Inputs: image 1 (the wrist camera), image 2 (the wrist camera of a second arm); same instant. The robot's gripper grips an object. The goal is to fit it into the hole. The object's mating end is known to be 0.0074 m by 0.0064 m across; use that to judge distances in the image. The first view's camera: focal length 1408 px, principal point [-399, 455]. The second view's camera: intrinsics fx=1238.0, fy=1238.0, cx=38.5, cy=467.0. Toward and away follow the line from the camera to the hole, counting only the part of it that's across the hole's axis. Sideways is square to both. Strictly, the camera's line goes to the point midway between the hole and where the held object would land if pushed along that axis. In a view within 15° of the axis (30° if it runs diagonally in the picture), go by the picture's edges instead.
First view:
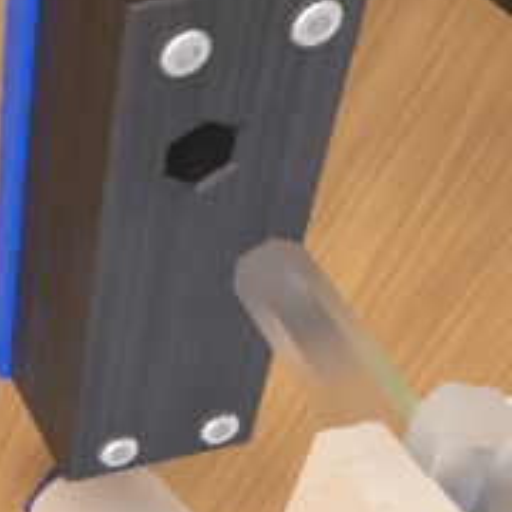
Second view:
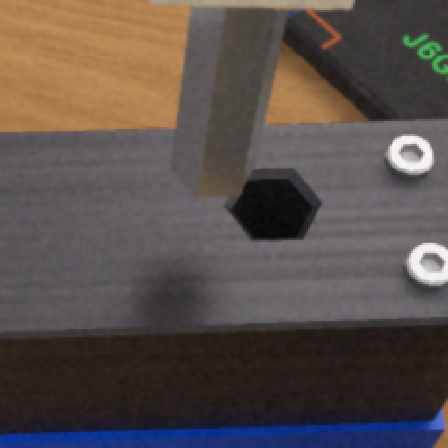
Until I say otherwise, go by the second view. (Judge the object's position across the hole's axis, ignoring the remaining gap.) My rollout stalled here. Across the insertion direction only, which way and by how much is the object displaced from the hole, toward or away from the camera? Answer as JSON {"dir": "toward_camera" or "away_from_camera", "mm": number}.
{"dir": "toward_camera", "mm": 4.8}
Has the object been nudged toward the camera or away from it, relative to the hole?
Toward it
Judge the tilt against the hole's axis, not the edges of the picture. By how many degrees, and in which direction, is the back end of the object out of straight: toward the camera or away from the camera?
2.2°, away from the camera
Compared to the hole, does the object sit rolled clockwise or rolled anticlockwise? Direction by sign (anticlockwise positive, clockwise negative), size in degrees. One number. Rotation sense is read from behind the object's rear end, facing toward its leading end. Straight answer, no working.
2.4
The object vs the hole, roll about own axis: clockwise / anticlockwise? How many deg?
anticlockwise, 2.4 deg
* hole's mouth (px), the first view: [204, 157]
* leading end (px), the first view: [265, 263]
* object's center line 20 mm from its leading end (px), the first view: [364, 405]
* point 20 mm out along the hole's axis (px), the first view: [304, 283]
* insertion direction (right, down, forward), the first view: [-0.16, -0.71, 0.69]
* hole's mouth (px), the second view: [273, 203]
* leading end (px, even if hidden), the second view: [212, 169]
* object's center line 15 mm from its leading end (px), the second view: [234, 40]
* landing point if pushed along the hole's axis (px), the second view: [201, 232]
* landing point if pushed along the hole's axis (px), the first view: [221, 207]
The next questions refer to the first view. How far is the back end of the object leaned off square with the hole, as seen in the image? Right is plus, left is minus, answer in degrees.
-2.0°
